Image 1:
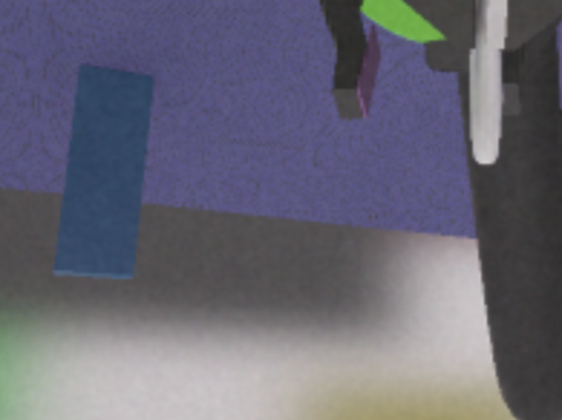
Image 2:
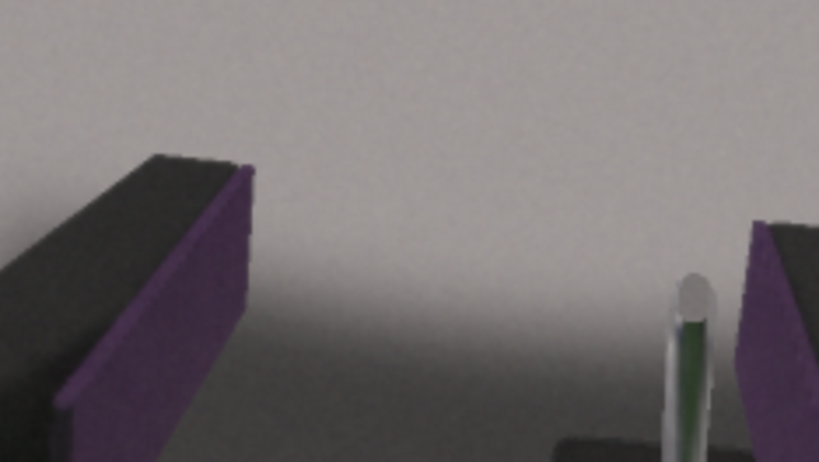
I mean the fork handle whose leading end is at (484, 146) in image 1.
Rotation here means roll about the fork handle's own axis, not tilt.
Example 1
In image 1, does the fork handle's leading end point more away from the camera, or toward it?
away
